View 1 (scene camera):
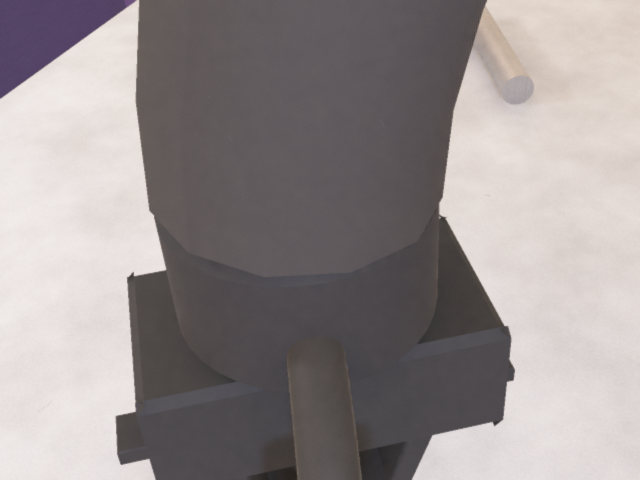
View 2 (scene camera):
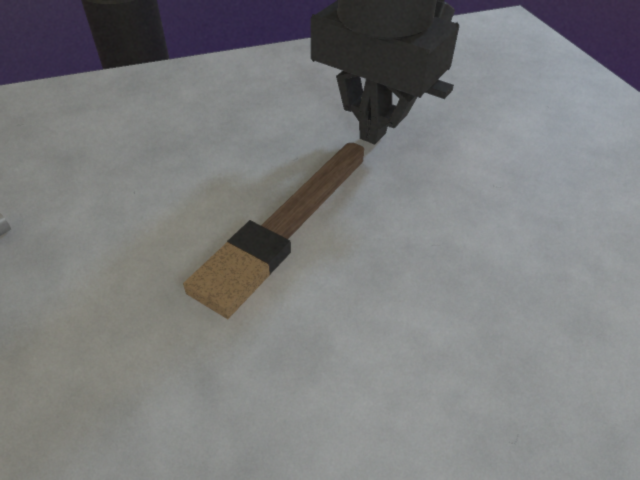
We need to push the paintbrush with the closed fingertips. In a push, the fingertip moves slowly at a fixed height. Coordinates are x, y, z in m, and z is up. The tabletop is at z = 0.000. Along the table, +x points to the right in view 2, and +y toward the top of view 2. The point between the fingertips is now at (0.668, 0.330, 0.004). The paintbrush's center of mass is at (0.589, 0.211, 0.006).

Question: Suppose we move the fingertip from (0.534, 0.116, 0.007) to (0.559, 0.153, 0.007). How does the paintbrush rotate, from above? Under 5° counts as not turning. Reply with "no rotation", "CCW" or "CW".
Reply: no rotation
